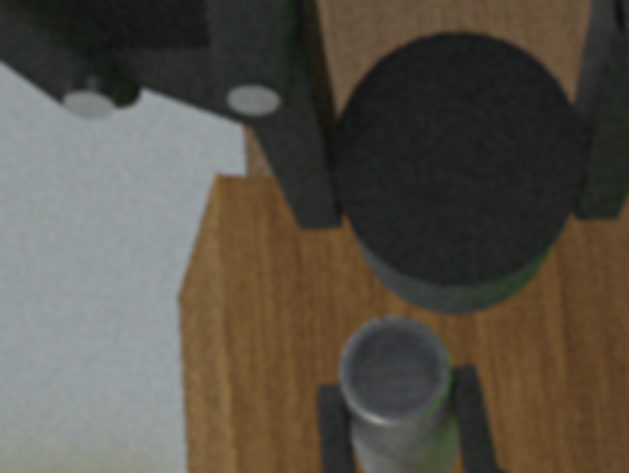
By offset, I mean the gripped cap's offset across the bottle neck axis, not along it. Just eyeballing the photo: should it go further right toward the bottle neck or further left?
It should go further left.
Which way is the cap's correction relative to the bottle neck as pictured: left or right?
Left
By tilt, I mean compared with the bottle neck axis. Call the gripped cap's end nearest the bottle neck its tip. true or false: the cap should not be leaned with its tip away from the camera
true
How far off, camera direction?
3 mm too far from the camera.
